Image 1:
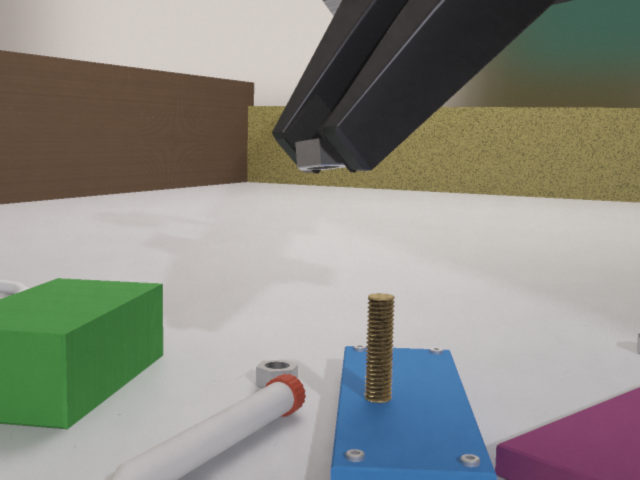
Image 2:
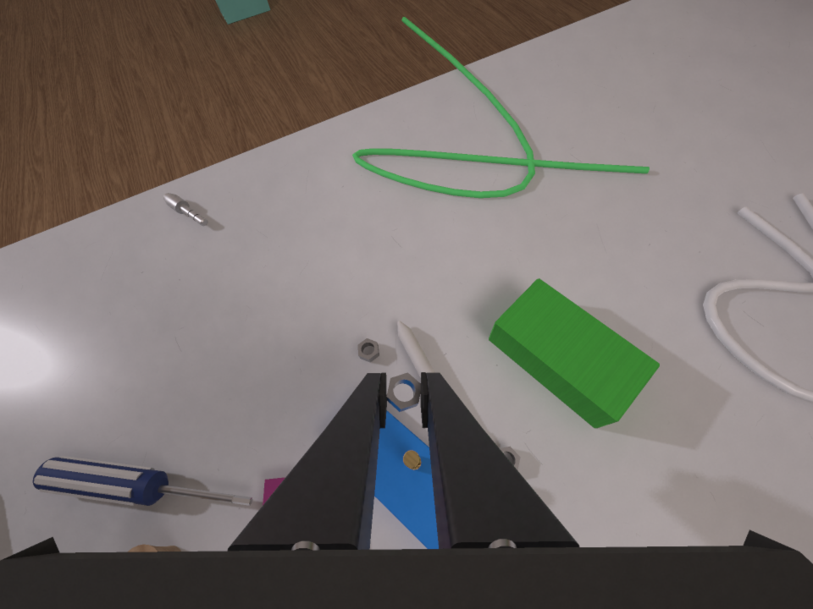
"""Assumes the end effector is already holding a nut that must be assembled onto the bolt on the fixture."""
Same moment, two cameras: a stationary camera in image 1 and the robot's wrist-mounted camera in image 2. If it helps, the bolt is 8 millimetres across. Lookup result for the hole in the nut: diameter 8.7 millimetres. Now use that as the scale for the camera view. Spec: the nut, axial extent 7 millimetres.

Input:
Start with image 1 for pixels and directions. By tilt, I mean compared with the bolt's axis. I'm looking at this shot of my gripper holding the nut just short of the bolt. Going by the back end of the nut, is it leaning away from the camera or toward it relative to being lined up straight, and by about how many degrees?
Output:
Away from the camera, 7.1°
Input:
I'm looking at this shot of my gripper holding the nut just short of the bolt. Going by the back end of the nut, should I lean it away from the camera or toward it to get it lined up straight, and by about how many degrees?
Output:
Toward the camera, 7.1°
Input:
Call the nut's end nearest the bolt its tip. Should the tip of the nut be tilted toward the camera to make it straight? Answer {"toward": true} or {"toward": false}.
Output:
{"toward": false}
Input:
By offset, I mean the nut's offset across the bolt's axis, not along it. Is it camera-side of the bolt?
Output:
Yes.
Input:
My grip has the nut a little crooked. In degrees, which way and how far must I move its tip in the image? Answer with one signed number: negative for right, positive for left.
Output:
5.7°
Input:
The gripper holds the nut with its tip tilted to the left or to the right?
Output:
The tip is tilted to the right.
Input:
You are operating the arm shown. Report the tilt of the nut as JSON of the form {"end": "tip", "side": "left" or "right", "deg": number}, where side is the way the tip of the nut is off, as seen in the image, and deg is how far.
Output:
{"end": "tip", "side": "right", "deg": 5.7}
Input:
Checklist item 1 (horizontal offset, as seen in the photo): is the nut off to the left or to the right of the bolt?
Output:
Left
